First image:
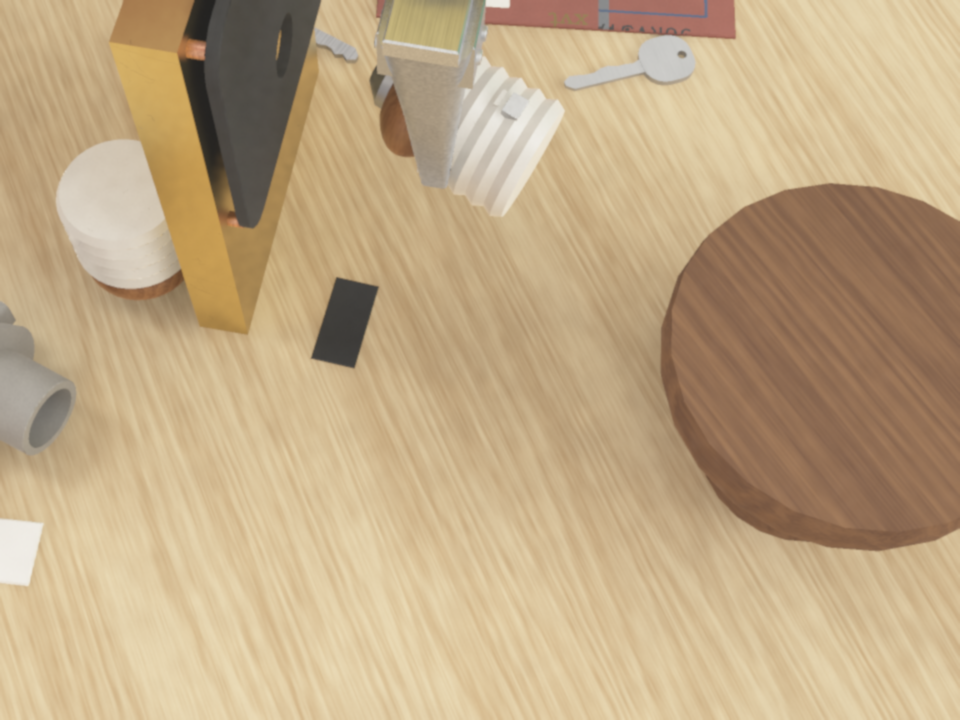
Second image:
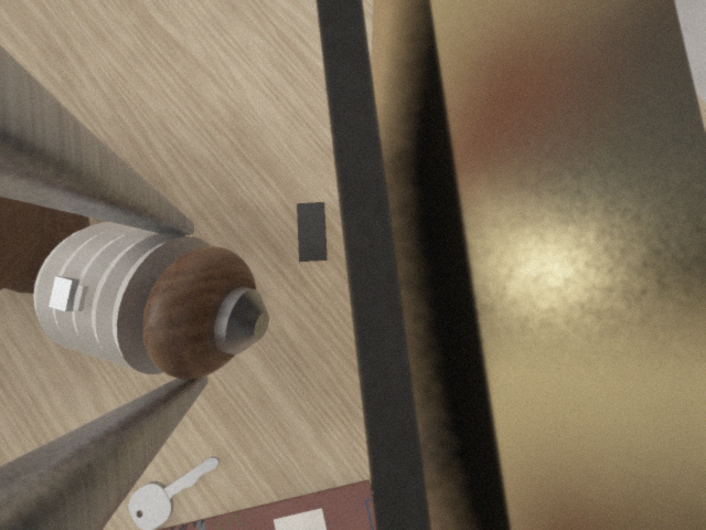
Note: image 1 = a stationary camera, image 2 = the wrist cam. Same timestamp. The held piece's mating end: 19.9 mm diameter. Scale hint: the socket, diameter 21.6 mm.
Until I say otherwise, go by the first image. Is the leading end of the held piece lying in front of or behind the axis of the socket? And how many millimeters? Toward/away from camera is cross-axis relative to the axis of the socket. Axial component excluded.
Behind, 3.9 mm

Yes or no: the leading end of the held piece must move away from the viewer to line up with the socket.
No

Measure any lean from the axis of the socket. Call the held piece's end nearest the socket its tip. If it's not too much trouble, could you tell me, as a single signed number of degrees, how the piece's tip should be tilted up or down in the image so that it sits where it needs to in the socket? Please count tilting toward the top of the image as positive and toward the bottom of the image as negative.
-20.9°

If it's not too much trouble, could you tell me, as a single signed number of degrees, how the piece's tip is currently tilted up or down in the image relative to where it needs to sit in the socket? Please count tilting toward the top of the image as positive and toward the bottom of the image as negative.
+20.9°

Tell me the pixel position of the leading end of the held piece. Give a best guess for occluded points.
(375, 70)

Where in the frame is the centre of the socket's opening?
(284, 46)

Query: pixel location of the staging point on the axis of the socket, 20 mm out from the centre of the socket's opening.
(345, 56)

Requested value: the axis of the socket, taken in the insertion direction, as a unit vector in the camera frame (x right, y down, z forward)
[-0.99, -0.17, 0.03]

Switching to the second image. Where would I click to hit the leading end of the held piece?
(261, 325)

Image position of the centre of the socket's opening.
(362, 315)

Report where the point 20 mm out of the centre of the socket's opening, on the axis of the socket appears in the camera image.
(291, 323)

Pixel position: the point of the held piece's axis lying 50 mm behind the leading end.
(126, 290)

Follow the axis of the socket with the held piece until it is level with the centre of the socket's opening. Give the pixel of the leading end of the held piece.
(362, 314)

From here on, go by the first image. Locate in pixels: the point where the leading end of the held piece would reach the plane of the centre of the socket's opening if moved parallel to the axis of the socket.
(285, 55)
